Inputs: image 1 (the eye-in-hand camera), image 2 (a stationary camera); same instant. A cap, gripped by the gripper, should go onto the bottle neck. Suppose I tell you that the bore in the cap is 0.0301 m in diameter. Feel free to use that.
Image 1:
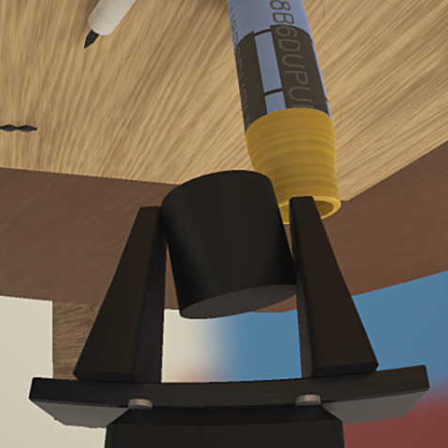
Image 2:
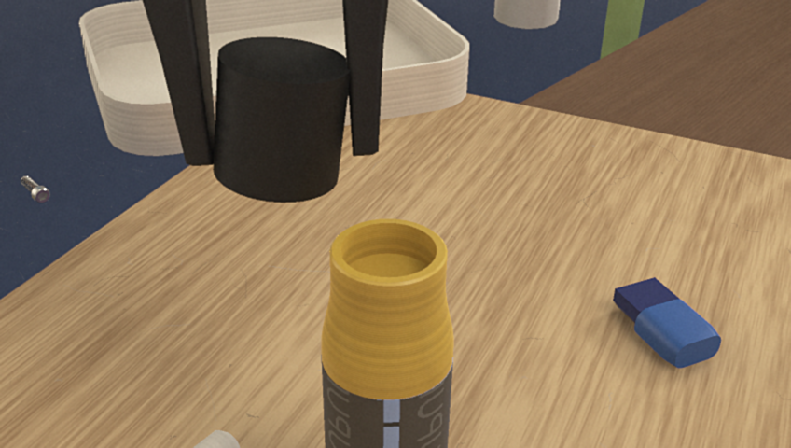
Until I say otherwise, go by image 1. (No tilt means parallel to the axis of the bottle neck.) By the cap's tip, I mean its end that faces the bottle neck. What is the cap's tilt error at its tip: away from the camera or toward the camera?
The tip is off by 2° away from the camera.
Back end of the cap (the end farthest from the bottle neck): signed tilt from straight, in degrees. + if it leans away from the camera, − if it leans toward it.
-2°
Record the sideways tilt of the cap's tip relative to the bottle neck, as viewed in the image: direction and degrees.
Left, 7°
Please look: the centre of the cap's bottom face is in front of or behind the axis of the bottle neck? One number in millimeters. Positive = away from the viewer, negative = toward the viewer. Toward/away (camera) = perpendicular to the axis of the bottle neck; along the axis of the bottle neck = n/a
-33.4
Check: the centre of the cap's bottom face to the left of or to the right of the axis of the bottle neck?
left
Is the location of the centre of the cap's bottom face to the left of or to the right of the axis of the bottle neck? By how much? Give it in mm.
26.5 mm left
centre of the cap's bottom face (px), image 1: [217, 197]
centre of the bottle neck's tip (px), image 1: [302, 212]
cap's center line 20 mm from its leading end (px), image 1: [231, 262]
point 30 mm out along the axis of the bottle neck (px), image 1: [313, 295]
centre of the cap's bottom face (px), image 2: [276, 173]
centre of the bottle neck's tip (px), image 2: [388, 248]
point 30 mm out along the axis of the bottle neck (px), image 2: [389, 136]
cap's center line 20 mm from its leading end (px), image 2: [281, 103]
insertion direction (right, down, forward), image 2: [-0.01, 0.84, 0.54]
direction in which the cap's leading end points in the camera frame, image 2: [-0.14, 0.86, 0.49]
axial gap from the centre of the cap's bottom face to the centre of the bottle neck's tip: 3.4 mm
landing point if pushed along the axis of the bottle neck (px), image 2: [276, 184]
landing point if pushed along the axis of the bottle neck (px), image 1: [216, 186]
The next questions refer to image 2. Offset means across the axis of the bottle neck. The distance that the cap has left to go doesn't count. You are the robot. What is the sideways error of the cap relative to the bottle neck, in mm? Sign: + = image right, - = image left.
-27.6 mm
